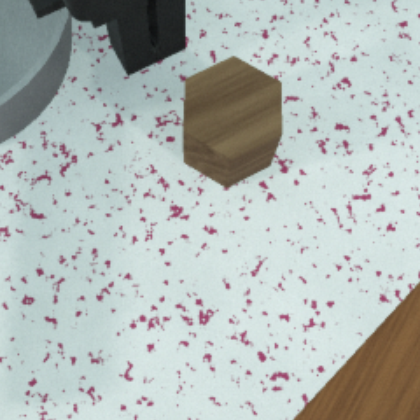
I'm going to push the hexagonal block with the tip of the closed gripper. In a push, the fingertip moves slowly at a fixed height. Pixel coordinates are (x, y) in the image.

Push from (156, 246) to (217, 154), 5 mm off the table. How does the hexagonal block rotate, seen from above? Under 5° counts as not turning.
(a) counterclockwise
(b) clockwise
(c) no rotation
c
